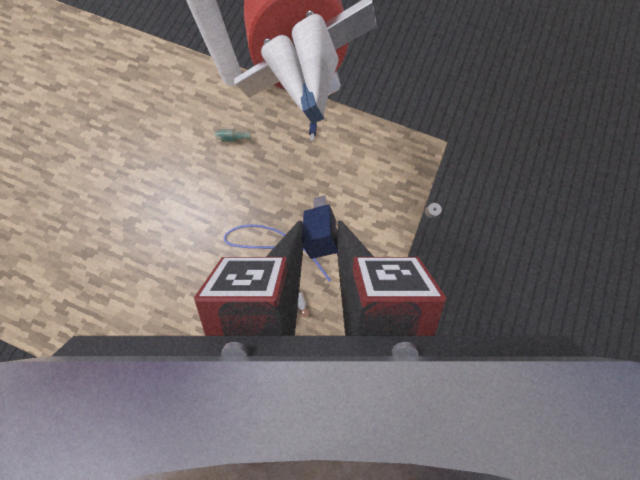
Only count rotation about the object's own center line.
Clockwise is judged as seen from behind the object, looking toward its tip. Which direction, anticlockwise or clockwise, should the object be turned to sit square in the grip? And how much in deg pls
clockwise, 19°
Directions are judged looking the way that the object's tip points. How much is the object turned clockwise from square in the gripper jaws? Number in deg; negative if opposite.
-19
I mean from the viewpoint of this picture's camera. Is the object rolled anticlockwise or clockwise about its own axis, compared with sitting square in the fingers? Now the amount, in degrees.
anticlockwise, 19°
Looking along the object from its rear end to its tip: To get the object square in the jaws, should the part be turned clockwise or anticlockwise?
clockwise
